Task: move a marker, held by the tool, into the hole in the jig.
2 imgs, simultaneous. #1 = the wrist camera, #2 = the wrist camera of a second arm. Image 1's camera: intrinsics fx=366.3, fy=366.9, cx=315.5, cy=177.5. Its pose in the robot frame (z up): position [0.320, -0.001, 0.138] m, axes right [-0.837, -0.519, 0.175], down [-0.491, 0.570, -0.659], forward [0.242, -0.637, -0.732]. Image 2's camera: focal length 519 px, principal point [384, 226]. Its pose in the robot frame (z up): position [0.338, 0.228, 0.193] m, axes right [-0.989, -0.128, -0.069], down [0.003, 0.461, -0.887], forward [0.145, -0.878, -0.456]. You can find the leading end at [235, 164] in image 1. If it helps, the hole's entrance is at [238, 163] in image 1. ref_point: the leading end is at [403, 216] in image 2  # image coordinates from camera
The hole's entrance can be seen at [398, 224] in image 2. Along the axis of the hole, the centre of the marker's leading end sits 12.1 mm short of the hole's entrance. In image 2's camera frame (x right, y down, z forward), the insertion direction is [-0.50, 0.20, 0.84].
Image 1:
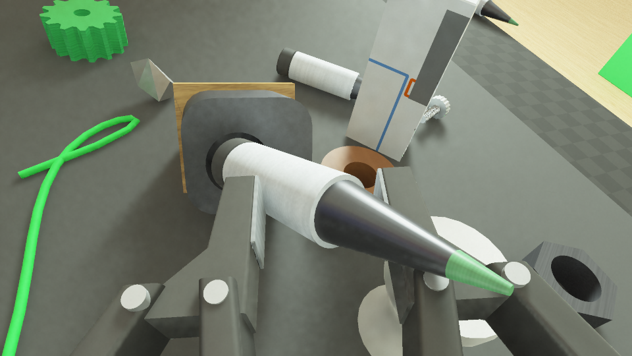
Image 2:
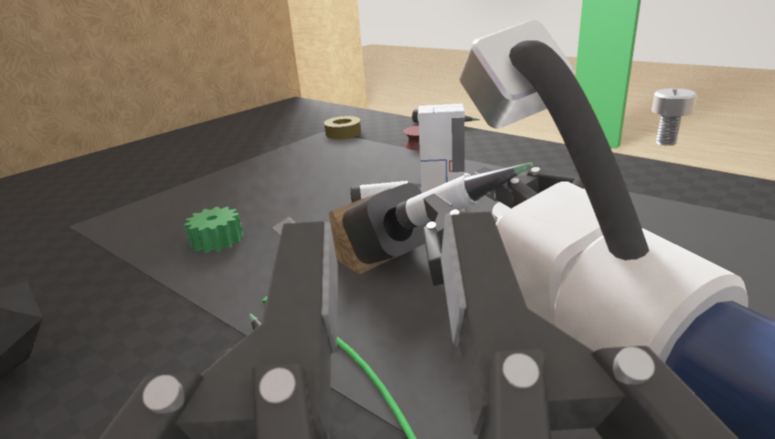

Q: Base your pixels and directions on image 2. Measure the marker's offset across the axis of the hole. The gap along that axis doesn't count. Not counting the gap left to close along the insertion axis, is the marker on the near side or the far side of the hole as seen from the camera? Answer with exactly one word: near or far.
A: near
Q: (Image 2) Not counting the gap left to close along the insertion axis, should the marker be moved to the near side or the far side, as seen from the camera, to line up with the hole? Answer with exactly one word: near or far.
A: far
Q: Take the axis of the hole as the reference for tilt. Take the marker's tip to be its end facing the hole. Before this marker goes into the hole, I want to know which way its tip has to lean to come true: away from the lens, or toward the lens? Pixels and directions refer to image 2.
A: Away from the lens
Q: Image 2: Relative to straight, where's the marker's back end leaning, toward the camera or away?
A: It's leaning away from the camera.
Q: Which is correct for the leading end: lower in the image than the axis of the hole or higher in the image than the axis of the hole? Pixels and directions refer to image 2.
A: higher
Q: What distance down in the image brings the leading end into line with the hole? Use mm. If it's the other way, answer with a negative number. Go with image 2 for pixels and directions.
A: +3.2
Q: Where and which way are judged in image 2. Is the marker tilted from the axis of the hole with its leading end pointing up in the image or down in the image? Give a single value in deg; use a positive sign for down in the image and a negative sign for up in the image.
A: 0
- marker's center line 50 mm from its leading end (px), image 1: [337, 210]
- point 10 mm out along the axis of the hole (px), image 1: [242, 171]
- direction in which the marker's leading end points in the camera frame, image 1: [-0.63, -0.24, 0.73]
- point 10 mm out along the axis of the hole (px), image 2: [406, 221]
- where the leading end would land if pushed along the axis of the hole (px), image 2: [394, 220]
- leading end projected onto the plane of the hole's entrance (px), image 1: [231, 155]
